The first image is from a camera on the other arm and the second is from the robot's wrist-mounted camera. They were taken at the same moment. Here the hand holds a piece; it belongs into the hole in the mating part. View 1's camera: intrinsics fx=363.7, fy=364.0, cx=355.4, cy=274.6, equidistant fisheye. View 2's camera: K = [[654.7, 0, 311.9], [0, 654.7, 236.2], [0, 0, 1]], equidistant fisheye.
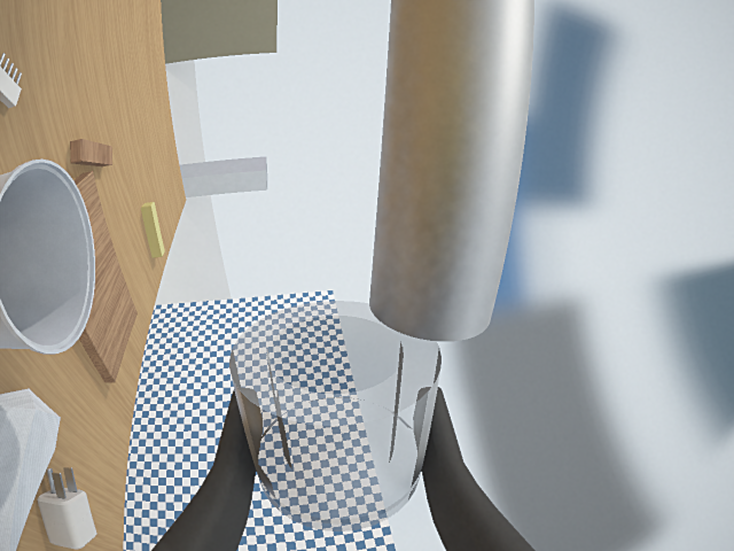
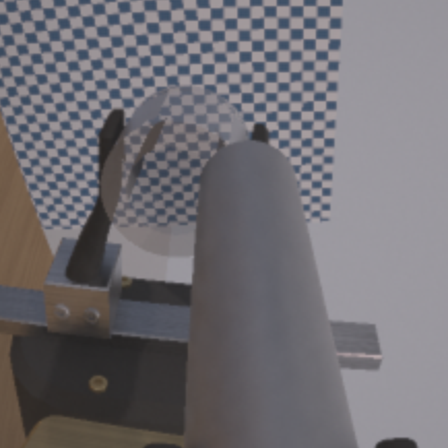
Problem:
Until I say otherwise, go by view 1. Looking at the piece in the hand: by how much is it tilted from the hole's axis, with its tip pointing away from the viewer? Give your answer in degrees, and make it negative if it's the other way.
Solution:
0.7
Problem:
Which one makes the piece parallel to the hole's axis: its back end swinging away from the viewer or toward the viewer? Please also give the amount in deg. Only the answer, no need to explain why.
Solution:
away, 0.7 degrees
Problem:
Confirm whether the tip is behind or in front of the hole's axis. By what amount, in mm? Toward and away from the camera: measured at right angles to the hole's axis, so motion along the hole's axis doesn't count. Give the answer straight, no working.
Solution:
behind, 7.1 mm
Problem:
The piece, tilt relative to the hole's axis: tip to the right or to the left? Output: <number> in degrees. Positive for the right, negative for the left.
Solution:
-3.0
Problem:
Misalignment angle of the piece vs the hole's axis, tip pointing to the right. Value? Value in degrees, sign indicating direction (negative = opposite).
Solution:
-3.0
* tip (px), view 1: [430, 306]
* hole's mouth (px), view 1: [335, 348]
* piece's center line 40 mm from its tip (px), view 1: [461, 33]
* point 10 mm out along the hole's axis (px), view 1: [333, 285]
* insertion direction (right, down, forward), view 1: [-0.01, 0.92, 0.39]
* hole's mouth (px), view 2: [173, 192]
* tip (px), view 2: [248, 186]
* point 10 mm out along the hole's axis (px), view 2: [167, 214]
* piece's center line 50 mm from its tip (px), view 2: [261, 353]
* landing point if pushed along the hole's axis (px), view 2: [248, 178]
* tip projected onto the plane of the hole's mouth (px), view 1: [428, 327]
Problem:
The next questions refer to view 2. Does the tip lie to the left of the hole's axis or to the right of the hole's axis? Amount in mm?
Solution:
right, 14.5 mm
